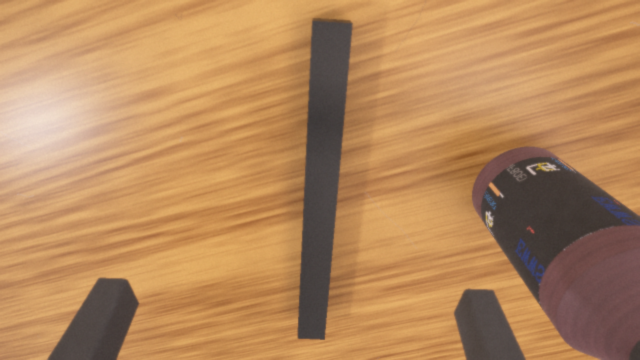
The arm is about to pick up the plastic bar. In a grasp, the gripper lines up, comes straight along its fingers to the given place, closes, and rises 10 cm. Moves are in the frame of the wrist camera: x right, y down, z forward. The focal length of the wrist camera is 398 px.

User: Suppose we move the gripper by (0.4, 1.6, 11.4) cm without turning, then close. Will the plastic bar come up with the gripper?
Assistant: Yes.

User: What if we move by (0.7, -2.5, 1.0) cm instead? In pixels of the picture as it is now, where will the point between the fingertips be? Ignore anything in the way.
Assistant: (319, 218)

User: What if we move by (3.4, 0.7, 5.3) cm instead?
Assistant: (376, 278)

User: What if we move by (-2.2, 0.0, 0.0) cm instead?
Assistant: (230, 297)

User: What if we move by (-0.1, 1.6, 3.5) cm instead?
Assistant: (298, 310)

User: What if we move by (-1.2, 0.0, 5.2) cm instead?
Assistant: (276, 263)

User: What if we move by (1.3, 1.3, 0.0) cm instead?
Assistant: (334, 335)

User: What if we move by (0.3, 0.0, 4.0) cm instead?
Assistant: (309, 269)
